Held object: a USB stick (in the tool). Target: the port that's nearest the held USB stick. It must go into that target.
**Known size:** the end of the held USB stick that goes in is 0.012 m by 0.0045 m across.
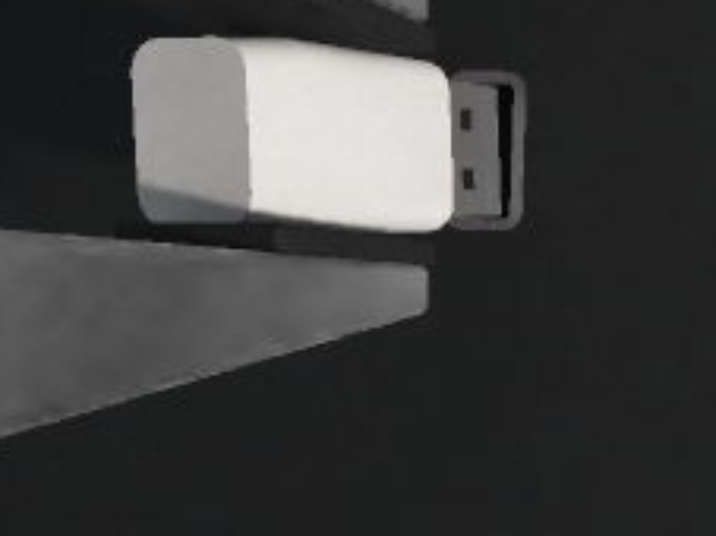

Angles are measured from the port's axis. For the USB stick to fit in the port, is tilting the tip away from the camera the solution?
Yes

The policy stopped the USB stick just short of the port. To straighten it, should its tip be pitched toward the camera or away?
Its tip should be pitched away from the camera.

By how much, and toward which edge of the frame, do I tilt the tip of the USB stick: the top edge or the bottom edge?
6.5° toward the bottom edge
